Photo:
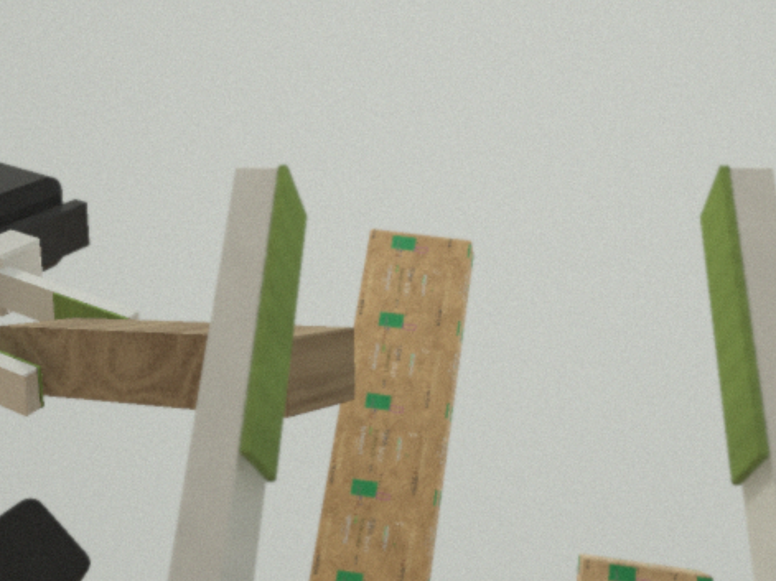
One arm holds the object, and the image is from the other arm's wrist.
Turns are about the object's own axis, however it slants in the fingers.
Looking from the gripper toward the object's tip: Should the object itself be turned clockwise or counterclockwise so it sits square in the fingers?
Clockwise

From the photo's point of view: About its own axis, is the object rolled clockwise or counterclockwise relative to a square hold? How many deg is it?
Clockwise, 19°

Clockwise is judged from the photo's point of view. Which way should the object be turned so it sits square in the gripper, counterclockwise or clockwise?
Counterclockwise

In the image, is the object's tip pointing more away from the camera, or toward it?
Toward

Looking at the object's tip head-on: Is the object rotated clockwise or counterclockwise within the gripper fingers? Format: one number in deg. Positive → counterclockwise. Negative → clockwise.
-19
